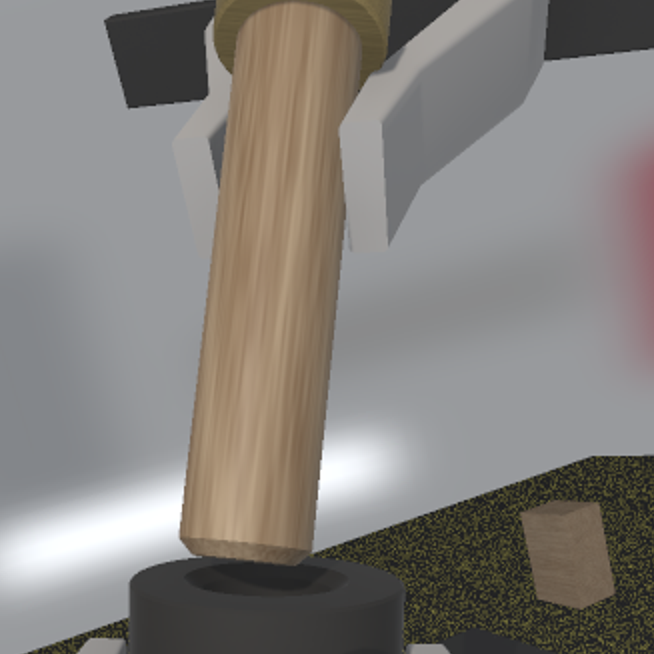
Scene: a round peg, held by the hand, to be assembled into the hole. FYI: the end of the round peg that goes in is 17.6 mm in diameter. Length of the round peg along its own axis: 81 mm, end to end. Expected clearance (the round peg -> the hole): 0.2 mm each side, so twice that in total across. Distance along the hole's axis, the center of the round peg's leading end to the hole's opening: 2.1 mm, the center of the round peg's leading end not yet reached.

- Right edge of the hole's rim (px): (335,578)
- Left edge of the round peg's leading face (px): (192,554)
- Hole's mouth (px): (266,577)
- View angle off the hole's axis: 78°
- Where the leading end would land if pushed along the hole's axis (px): (243,576)
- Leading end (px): (243,560)
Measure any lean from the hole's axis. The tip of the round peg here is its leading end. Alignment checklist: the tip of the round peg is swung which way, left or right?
left
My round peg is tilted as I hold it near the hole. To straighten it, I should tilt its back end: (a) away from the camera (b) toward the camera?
b
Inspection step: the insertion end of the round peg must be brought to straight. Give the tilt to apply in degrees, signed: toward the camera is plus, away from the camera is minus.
-12°
